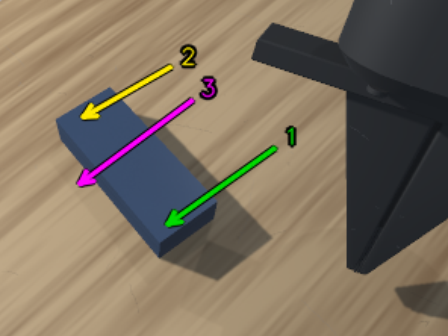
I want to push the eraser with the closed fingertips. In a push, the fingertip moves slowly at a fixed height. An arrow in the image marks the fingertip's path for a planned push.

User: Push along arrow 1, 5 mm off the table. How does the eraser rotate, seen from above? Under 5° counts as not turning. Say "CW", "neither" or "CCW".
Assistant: CW
